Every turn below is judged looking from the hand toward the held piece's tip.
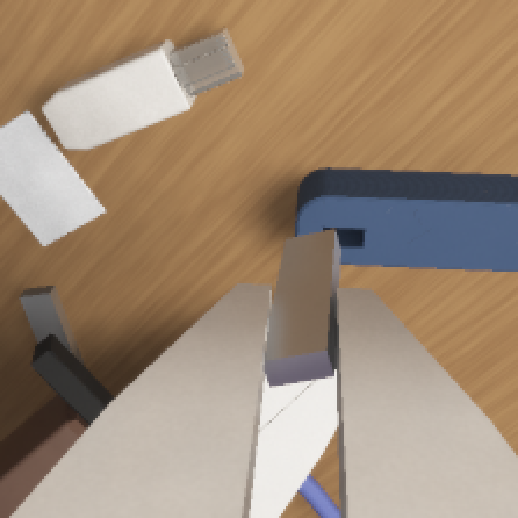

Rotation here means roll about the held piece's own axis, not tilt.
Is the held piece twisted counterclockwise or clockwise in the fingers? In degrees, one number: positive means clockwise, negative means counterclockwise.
-17
